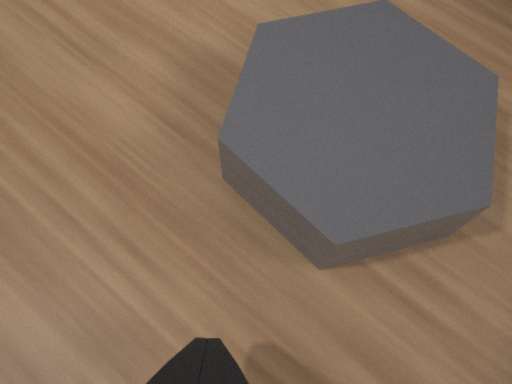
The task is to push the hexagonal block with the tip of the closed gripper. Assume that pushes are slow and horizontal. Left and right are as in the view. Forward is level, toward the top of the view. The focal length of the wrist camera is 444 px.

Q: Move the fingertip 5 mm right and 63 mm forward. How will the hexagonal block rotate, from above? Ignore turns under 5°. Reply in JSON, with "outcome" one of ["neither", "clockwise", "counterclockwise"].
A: {"outcome": "clockwise"}
